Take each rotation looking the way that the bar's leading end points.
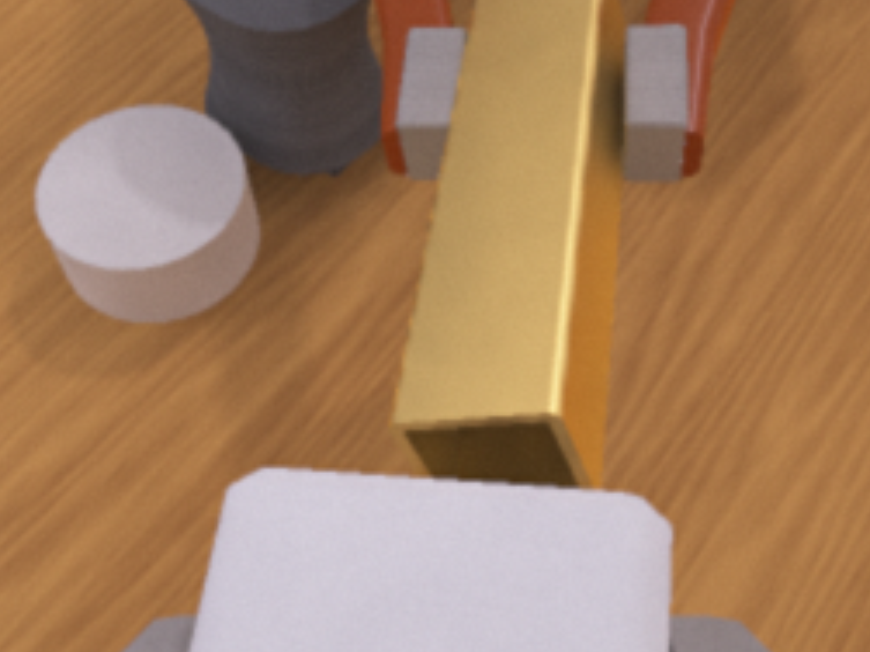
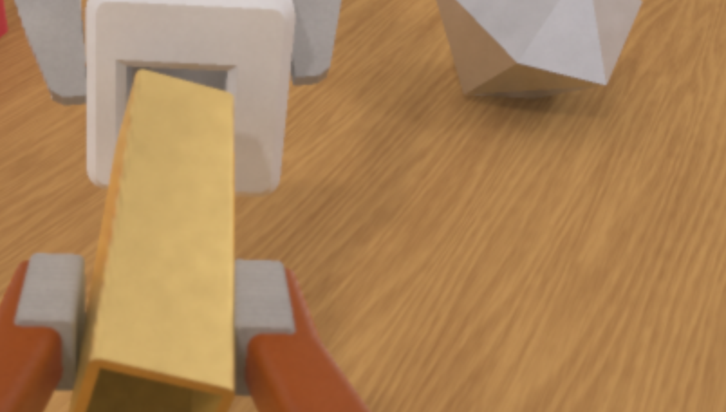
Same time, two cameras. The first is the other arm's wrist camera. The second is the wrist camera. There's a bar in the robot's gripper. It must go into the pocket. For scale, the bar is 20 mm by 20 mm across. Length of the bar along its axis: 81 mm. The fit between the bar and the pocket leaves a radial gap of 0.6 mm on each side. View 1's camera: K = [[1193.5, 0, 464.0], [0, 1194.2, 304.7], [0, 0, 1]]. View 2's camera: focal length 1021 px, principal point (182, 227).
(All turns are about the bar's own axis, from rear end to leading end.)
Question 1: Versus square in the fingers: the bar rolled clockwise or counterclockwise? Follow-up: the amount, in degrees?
13.3 deg clockwise
